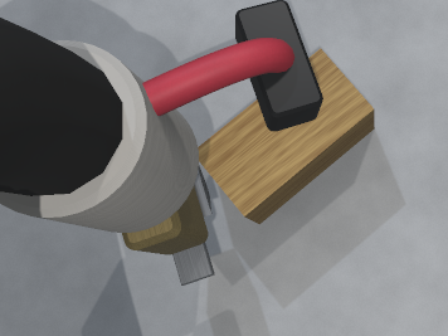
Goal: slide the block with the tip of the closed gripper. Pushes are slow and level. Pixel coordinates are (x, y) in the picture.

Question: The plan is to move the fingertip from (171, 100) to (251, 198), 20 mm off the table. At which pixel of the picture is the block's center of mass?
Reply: (289, 139)

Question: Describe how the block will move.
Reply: It slides, and turns counterclockwise by about 45° (seen from above).
